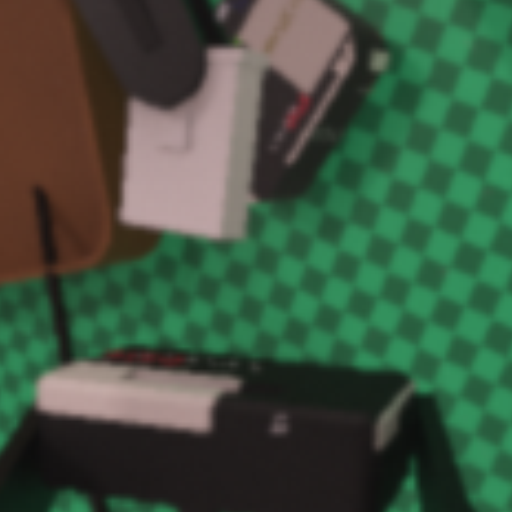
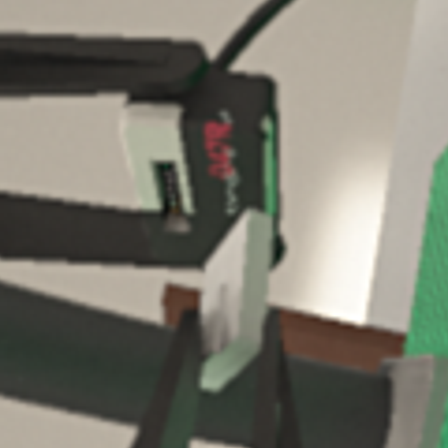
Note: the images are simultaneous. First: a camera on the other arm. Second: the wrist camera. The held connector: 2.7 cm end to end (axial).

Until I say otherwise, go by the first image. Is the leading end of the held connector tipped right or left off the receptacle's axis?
Left
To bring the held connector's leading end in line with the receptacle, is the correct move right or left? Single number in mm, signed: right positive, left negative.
4
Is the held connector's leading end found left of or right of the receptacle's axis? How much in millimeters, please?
4 mm left
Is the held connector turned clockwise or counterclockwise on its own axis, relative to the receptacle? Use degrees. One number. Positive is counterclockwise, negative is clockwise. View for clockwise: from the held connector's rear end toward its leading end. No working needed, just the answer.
-25.7
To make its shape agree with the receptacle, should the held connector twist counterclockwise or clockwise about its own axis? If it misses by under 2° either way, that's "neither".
Counterclockwise
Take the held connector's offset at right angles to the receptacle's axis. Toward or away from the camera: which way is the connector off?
Away from the camera
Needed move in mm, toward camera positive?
21 mm
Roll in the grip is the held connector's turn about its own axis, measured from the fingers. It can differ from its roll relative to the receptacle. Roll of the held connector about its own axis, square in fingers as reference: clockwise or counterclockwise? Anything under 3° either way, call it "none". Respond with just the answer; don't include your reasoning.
Clockwise
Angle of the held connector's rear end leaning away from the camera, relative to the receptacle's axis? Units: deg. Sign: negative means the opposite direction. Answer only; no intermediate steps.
1.5
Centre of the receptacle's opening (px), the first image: (202,382)
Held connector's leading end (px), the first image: (180,231)
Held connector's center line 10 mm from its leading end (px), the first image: (186,165)
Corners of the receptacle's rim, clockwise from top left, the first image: (116,377), (134,370), (289,387), (277,395)
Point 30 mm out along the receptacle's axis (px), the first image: (207,161)
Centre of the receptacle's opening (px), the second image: (170,197)
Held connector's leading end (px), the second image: (237,241)
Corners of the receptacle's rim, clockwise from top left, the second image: (149,159), (176,161), (188,231), (164,229)
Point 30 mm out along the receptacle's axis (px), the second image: (144,311)
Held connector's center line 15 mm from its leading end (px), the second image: (231,308)
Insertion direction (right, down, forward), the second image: [0.10, -0.86, 0.51]
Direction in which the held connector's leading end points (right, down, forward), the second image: [0.04, -0.89, 0.45]
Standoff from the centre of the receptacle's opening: 19 mm
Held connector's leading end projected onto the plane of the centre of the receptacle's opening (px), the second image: (249,168)
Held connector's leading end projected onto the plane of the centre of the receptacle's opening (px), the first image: (178,352)
